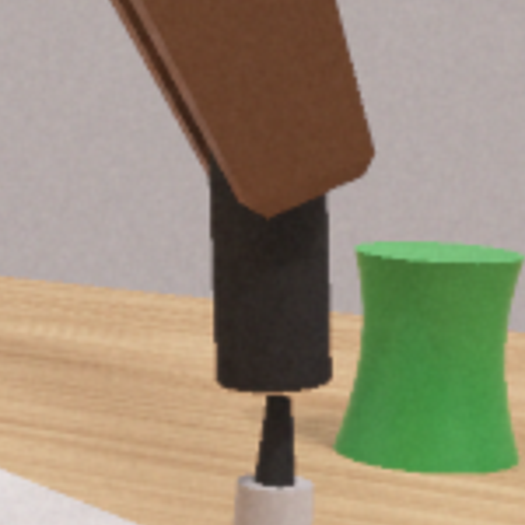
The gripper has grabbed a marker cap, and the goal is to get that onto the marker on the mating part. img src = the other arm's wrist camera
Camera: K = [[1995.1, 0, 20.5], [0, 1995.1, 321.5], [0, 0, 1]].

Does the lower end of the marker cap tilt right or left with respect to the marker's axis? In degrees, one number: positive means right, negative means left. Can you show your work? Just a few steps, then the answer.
Lower end at [273, 381]
10 mm back along its center line: [271, 284]
If it were straight, that would be at [278, 284]
The difference has a component of 7.9 px left
At about 10.01 px/mm, that's 7.9 / 10.01 = 0.8 mm
Its top leans asin(0.8 / 10) = 5° that way, so its lower end points right
Answer: 5
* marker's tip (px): [279, 397]
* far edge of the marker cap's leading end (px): [274, 370]
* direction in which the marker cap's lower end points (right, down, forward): [0.05, 0.98, 0.17]
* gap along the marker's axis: 2.2 mm
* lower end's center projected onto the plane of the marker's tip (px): [272, 402]
